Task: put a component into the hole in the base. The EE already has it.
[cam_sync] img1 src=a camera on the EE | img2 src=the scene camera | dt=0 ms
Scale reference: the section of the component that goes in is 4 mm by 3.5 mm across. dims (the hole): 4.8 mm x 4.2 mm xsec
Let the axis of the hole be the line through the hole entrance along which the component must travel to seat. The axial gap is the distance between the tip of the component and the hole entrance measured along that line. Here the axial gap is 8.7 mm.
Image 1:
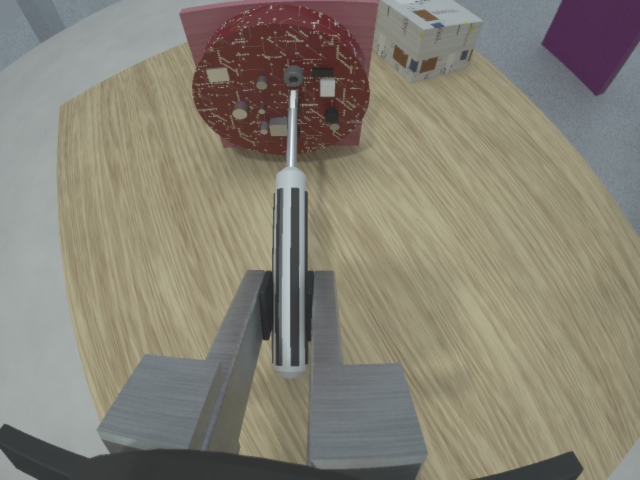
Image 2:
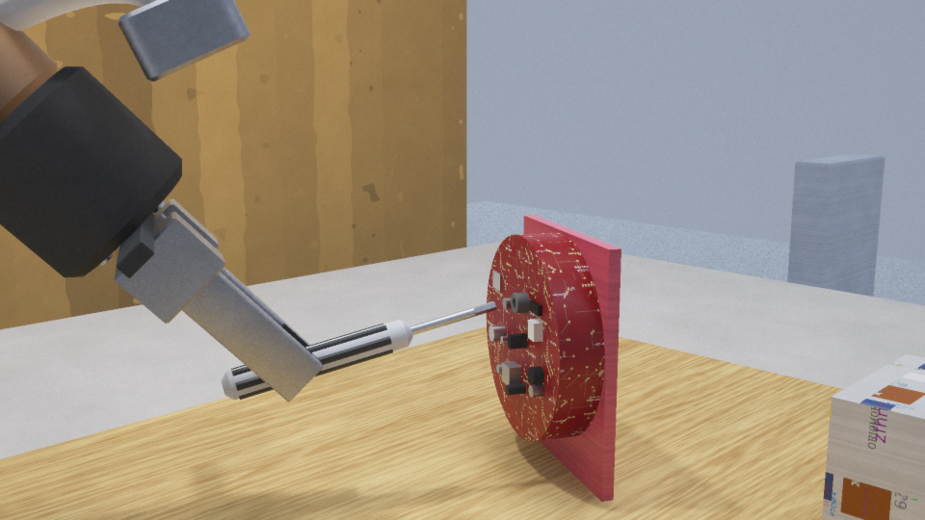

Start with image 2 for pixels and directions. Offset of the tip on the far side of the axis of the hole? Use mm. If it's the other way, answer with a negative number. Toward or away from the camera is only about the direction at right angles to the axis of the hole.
-0.4
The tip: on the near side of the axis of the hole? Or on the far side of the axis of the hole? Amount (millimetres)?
Near side, 0.4 mm
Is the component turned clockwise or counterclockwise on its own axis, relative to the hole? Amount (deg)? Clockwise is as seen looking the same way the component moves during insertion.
Unclear from this view: somewhere between 22° clockwise and 6° counterclockwise. A closer look or another angle would help.
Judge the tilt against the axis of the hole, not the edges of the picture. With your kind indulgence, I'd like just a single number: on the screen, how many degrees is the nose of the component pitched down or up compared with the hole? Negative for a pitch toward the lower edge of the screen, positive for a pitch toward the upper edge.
+12°
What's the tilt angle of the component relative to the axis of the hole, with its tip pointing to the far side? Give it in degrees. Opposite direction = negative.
-3
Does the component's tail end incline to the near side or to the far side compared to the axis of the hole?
Far side
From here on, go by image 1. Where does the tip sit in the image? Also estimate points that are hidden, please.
[293, 92]
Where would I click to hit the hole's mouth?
[293, 80]
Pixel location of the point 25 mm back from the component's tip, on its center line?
[291, 140]
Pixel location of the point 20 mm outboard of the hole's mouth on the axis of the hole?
[291, 108]
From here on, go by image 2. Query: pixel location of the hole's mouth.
[513, 303]
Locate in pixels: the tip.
[495, 305]
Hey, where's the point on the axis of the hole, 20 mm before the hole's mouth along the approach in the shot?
[469, 306]
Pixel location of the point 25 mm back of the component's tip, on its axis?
[440, 322]
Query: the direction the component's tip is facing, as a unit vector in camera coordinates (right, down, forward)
[0.93, -0.27, 0.25]
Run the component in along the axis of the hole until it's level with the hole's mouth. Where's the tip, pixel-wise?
[514, 304]
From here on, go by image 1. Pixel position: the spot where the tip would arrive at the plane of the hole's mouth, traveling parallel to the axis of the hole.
[294, 80]
